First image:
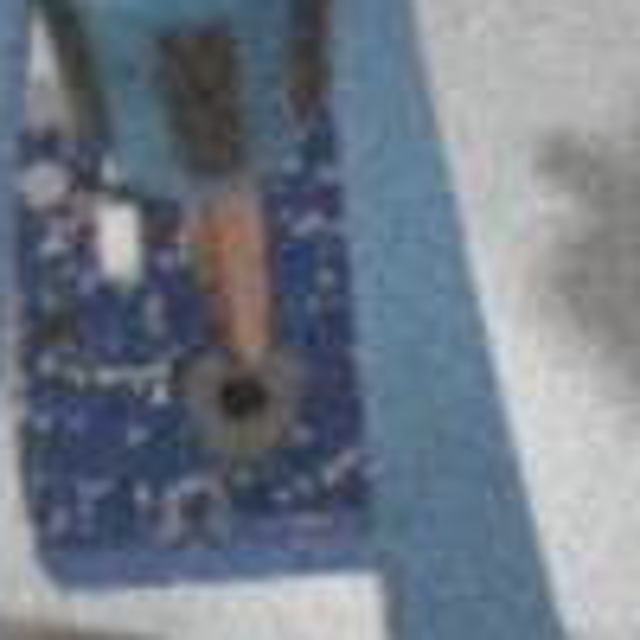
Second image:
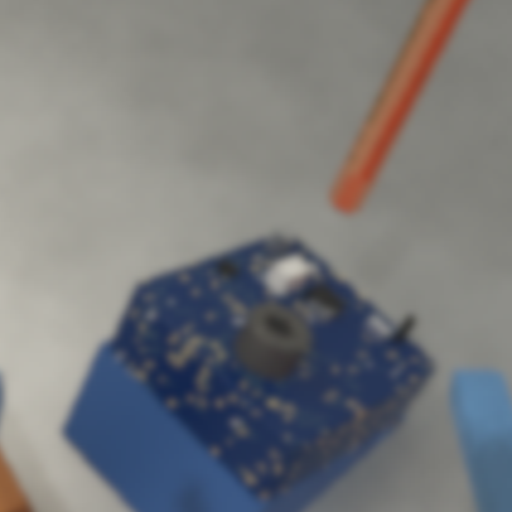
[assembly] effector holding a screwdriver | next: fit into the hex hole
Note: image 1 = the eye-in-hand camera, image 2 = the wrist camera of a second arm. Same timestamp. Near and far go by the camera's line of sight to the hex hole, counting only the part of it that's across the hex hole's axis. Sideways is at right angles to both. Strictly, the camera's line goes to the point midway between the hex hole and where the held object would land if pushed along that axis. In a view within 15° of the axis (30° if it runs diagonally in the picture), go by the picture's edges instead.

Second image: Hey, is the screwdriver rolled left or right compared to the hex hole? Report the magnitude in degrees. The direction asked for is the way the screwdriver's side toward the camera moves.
Unclear from this view: somewhere between 19° left and 9° right. I'd look again from closer, or from another side.
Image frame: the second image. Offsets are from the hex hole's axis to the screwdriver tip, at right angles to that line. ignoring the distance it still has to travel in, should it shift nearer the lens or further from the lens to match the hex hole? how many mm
further from the lens, 4 mm
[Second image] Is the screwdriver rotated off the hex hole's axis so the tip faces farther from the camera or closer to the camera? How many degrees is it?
closer, 1°
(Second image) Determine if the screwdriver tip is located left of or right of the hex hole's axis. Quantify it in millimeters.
left, 2 mm
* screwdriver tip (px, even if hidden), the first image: (242, 339)
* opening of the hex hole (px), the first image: (241, 394)
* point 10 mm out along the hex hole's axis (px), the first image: (241, 375)
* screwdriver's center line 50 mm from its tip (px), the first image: (218, 196)
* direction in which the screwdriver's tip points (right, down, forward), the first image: [0.08, 0.52, 0.85]
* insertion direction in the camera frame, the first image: [0.04, 0.52, 0.85]
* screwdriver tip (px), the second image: (342, 205)
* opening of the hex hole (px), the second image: (281, 325)
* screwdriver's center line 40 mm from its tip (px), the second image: (421, 52)
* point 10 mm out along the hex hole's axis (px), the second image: (298, 296)
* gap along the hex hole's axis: 40 mm
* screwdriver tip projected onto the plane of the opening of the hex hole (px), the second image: (272, 329)
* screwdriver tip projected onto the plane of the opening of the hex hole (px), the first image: (243, 418)
